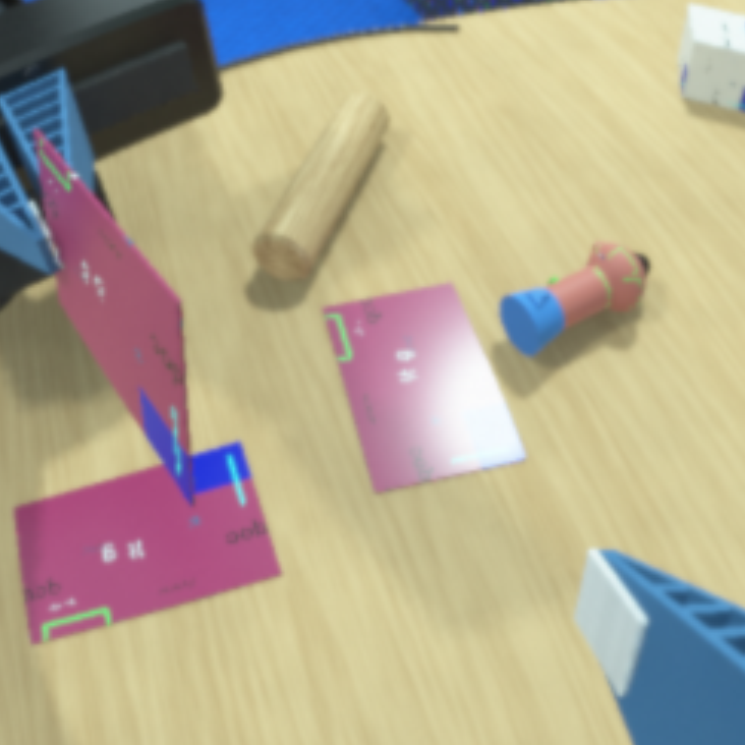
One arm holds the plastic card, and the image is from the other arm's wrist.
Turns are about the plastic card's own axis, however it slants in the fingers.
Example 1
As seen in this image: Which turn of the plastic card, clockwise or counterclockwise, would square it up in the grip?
counterclockwise

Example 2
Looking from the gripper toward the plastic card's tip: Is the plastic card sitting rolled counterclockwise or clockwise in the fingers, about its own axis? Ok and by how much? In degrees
12.4 degrees counterclockwise

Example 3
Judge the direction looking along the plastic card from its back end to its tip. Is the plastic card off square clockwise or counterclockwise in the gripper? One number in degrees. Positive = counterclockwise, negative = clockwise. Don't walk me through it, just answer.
12.4
